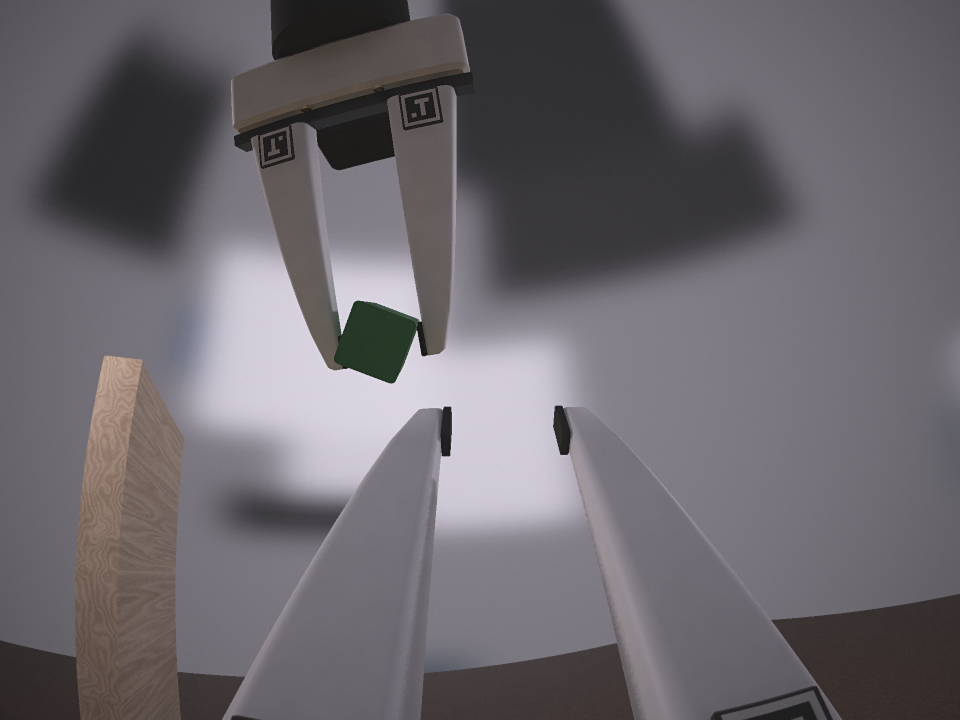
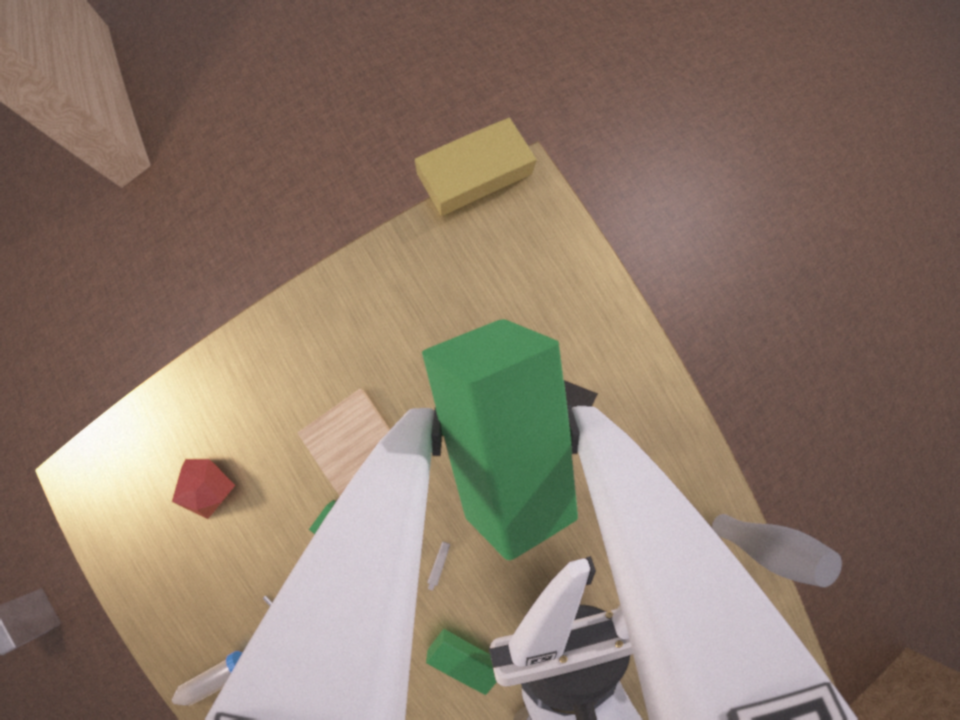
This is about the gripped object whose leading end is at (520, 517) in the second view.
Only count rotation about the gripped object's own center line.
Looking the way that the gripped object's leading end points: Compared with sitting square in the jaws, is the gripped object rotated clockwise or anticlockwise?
Anticlockwise

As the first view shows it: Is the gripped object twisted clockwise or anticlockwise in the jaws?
Clockwise

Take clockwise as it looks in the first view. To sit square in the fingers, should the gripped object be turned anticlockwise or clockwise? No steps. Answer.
Anticlockwise

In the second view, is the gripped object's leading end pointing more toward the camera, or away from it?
Away
